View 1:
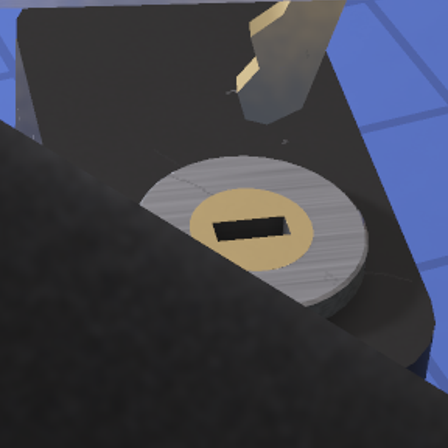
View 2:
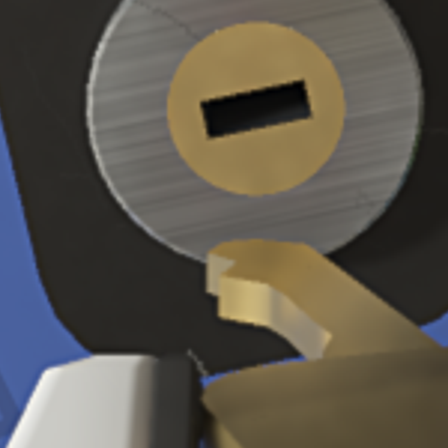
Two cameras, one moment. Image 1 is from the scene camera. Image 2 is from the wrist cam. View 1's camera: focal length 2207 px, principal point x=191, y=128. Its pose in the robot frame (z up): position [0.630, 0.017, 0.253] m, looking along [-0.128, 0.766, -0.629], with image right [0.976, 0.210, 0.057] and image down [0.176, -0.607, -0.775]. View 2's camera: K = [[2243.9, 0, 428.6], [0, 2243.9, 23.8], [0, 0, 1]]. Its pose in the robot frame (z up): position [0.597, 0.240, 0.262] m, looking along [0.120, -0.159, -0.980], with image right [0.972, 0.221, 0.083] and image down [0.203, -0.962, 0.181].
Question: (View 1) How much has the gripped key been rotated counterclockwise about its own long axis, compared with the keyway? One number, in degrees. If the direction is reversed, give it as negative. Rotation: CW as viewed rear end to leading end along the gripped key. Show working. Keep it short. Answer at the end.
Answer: Across its leading end, its midline runs from x=244, y=111 to x=266, y=117
Matched to the keyway, that would run from x=244, y=113 to x=266, y=115
So it's rolled about 11° clockwise
So: -11
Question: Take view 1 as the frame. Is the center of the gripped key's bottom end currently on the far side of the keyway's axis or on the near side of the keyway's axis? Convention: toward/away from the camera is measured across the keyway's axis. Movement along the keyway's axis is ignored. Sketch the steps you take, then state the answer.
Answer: View 1: leading end at x=255, y=114, keyway at x=251, y=228
View 2: leading end at x=240, y=259, keyway at x=256, y=109
Let g be the gap along the axis, d the offset away from view 1's camera, and s the offset to the right in view 1
s ≈ -0.8 mm
In view 1 it looks 12.0 mm out along the axis: 0.75 g + 0.66 d = 12.0
In view 2 it looks 10.5 mm out along the axis: 0.22 g - 0.97 d + 0.11 s = 10.5
Solving: g = 21.3 mm, d = -6.1 mm
So: Near side
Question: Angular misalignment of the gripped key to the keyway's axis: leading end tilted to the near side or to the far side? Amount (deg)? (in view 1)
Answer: 5° to the near side
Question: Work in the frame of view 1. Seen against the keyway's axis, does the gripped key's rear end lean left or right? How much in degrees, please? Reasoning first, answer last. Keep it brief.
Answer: Leading end at x=255, y=114
10 mm back along its center line: x=286, y=38
If it were straight, that would be at x=263, y=38
The difference has a component of 23.1 px right
At about 9.8 px/mm, that's 23.1 / 9.8 = 2.4 mm
Its rear end leans asin(2.4 / 10) = 14° that way, so its leading end points left
So: 14° right
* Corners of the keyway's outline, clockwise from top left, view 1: x=211, y=223, x=284, y=216, x=291, y=234, x=217, y=242
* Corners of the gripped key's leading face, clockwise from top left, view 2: x=223, y=241, x=256, y=239, x=257, y=277, x=224, y=280
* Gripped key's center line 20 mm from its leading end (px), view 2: x=318, y=327
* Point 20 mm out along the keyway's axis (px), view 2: x=258, y=171
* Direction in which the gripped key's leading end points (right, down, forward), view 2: [-0.32, -0.11, 0.94]
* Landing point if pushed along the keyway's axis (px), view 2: x=240, y=183
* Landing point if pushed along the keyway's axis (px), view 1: x=240, y=264
